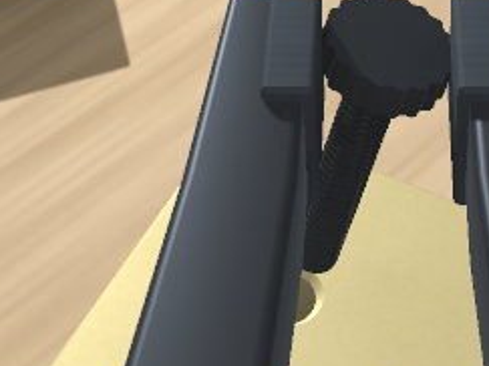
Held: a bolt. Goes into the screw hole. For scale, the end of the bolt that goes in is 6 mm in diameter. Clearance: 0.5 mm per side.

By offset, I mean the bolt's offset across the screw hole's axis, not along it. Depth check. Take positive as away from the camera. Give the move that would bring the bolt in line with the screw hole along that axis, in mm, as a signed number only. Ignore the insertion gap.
-0.9

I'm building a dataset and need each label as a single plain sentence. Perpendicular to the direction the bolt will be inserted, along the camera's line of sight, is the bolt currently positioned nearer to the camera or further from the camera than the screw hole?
It is positioned further from the camera.

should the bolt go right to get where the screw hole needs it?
no

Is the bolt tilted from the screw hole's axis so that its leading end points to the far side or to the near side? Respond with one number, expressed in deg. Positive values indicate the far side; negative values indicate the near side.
-2.0

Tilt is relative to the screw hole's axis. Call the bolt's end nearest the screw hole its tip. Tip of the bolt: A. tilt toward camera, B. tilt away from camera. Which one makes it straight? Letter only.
B

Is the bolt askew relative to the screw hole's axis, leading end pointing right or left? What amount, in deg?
11.1 deg left

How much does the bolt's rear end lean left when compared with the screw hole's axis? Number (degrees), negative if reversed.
-11.1

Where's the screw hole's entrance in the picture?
x=287, y=294

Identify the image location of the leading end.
x=313, y=253

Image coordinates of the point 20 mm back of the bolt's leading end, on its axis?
x=355, y=136

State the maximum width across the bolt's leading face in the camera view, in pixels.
49

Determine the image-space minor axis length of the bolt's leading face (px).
40

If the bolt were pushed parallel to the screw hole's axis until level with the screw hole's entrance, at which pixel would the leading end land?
x=310, y=288

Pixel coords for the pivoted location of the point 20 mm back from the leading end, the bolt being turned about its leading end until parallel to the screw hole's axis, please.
x=320, y=137
